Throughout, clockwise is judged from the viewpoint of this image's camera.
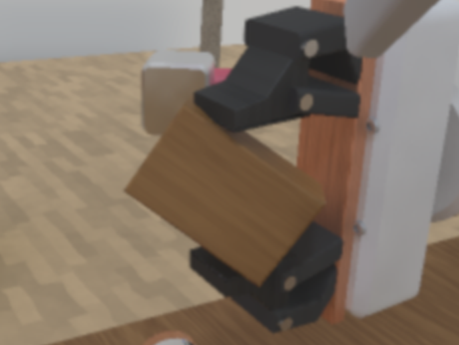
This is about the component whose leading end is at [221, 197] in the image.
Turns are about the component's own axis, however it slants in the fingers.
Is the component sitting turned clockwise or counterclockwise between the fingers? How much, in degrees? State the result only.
32 deg clockwise
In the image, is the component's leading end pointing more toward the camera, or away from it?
toward
